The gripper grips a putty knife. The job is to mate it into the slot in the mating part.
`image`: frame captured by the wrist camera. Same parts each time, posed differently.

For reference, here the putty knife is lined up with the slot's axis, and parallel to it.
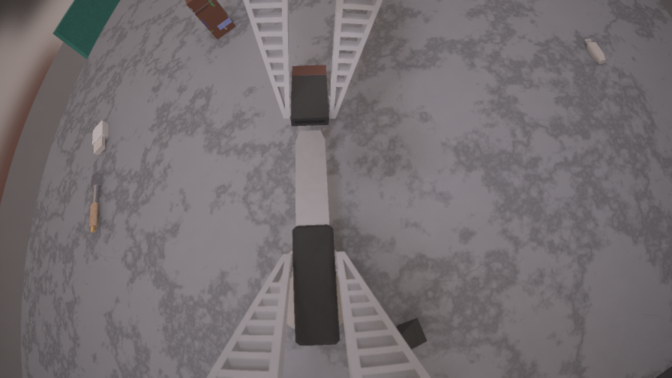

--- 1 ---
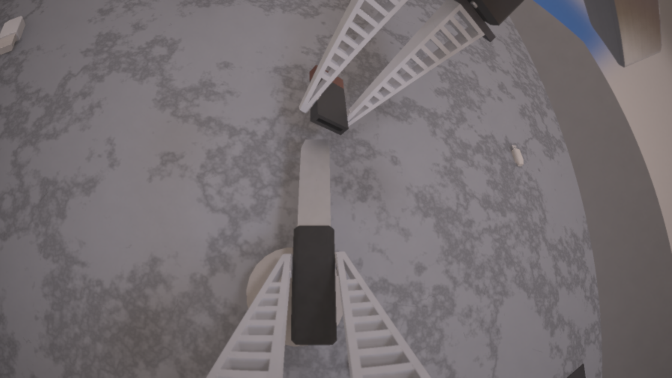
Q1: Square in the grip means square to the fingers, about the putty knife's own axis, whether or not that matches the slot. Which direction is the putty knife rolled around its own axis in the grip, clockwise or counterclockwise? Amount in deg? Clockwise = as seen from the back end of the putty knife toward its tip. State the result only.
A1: 0 deg
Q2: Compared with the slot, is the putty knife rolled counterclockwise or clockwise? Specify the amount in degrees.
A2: 37 deg counterclockwise
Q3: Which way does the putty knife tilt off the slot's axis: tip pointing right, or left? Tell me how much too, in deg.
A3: 2 deg right

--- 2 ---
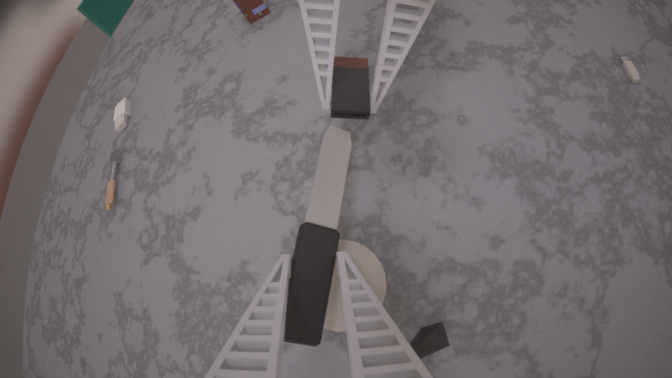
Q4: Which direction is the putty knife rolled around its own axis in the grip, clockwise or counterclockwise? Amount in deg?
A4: 19 deg clockwise
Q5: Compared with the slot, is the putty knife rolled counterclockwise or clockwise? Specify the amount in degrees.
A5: 19 deg clockwise
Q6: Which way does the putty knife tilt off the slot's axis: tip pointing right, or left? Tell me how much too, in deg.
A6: 8 deg right

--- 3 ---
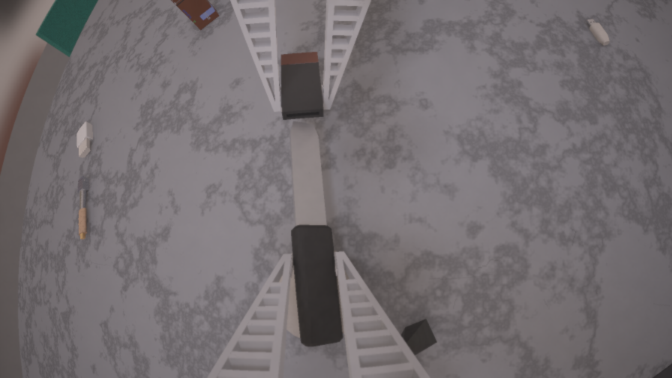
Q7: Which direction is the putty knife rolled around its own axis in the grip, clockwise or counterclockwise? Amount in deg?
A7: 28 deg clockwise
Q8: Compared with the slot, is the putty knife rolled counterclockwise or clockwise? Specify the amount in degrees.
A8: 28 deg clockwise
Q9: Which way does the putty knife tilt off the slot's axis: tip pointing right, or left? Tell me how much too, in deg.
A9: 0 deg

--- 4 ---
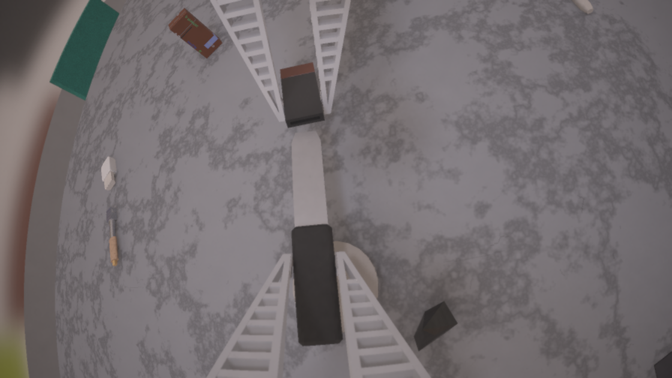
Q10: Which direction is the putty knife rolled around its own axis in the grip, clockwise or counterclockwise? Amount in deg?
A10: 4 deg counterclockwise
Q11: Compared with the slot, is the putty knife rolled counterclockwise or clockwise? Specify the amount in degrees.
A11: 3 deg clockwise
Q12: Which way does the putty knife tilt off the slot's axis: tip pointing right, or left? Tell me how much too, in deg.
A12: 5 deg right

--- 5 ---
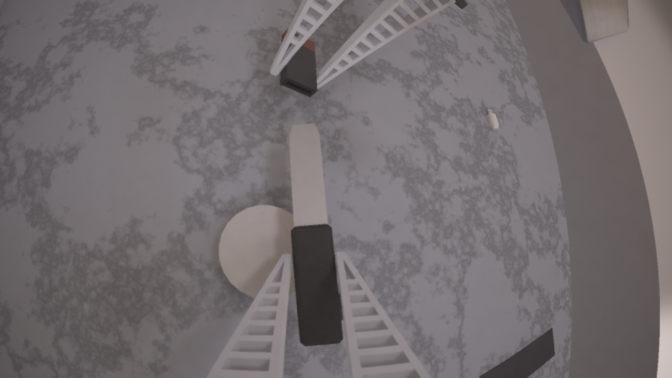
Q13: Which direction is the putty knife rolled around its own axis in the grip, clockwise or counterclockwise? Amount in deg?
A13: 0 deg
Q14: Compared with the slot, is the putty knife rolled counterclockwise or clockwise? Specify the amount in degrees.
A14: 39 deg counterclockwise
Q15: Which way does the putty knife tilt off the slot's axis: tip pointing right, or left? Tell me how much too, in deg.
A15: 1 deg left

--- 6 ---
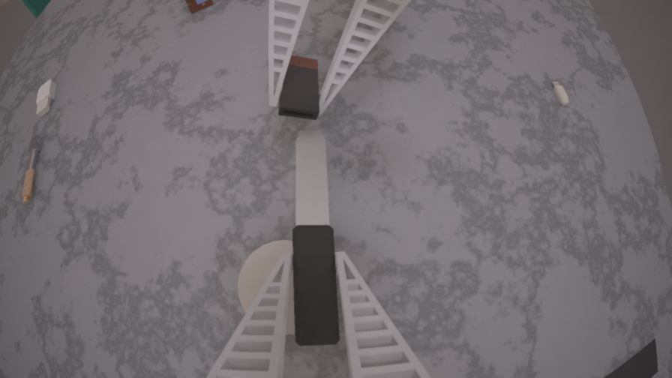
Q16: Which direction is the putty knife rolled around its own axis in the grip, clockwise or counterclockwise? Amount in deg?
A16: 5 deg clockwise
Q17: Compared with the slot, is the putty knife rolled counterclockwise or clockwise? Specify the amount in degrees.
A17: 11 deg counterclockwise
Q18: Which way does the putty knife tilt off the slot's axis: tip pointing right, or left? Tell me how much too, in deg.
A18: 0 deg

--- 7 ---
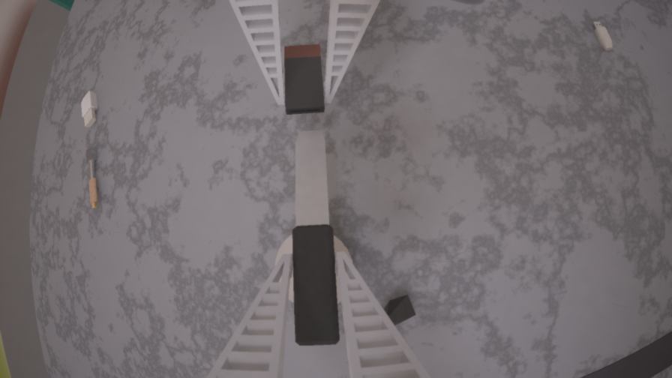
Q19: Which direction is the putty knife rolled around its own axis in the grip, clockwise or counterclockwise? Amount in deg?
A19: 2 deg counterclockwise
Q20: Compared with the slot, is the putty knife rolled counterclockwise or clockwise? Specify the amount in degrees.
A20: 2 deg counterclockwise
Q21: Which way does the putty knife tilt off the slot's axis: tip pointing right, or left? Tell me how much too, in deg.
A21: 2 deg right
